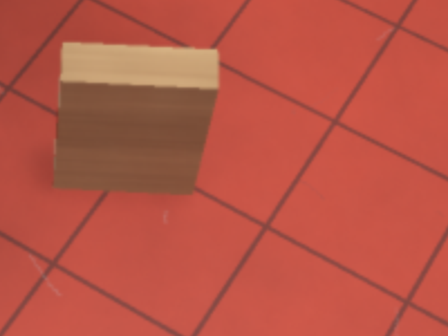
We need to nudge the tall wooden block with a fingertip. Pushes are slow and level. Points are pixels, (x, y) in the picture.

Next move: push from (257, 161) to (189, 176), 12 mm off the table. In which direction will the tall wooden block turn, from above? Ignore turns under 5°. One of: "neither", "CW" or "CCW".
CW
